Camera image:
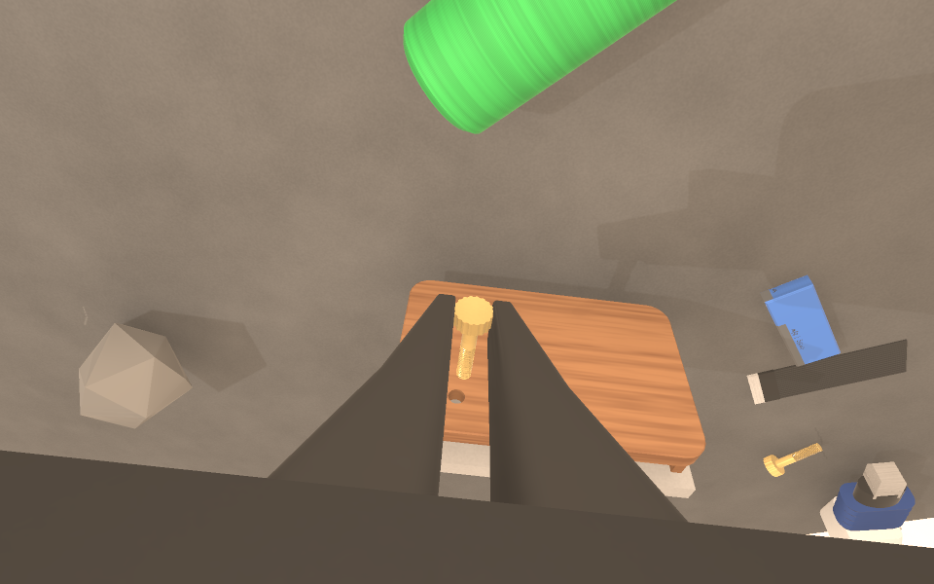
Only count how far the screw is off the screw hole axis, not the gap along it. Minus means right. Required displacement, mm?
0.9 mm
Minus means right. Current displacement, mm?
-0.9 mm
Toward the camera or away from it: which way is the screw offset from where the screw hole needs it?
Away
